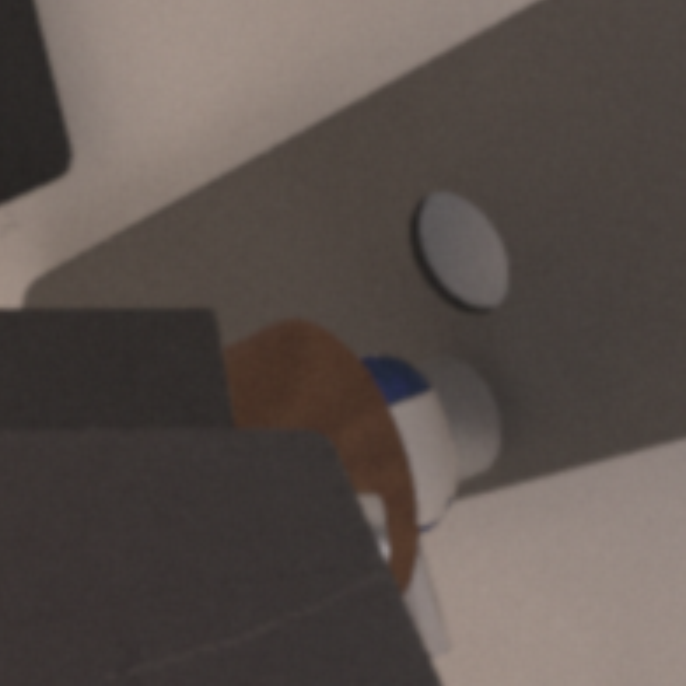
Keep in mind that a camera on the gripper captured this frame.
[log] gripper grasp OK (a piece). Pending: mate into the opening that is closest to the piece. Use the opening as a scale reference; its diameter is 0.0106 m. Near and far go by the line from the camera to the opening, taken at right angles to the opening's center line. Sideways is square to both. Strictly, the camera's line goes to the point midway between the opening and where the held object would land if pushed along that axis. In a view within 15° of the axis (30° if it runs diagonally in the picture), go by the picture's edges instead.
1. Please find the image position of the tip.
[462, 412]

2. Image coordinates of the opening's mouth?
[457, 253]

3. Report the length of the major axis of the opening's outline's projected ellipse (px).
131 px

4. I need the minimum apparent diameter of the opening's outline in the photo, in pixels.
85 px

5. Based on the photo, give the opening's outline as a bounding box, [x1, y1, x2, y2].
[409, 192, 508, 313]

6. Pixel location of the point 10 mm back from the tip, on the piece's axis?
[374, 446]

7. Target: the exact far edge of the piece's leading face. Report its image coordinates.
[435, 429]

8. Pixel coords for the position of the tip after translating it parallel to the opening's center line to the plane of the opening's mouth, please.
[471, 405]

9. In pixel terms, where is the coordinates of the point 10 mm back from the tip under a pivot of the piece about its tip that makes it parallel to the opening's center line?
[388, 466]

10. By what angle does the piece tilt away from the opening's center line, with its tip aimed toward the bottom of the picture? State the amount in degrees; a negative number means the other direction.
10

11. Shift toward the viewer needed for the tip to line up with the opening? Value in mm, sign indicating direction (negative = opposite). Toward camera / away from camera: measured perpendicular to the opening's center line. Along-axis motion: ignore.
9

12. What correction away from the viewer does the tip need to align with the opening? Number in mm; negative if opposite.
-9

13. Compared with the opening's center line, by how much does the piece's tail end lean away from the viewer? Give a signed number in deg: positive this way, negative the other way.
2
